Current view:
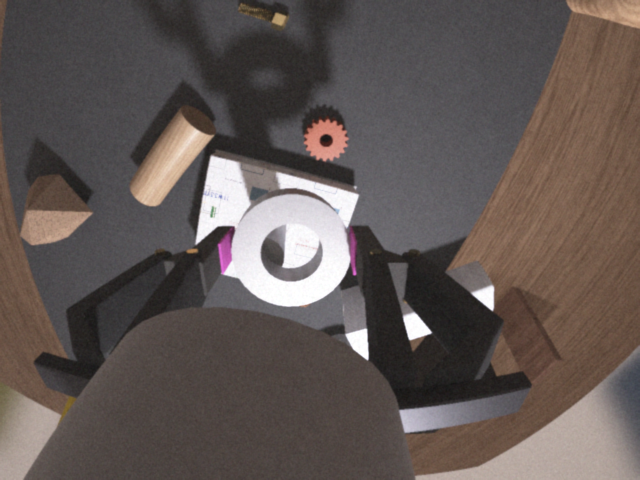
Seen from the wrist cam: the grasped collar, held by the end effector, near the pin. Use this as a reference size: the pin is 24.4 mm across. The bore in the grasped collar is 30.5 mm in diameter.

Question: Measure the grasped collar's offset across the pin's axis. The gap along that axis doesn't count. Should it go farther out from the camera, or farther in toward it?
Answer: Farther out from the camera, 12.6 mm.
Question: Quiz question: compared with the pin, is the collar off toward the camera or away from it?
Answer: Toward it
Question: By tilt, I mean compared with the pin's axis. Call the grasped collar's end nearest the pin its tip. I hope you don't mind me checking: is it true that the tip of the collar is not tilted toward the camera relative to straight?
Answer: Yes
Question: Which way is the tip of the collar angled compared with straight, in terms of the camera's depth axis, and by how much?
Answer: Away from the camera, 4.3°
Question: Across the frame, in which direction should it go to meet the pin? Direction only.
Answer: left
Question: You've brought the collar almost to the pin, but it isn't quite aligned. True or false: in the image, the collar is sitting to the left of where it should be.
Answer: False
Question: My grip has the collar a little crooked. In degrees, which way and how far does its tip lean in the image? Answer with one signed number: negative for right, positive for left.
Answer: 2.2°
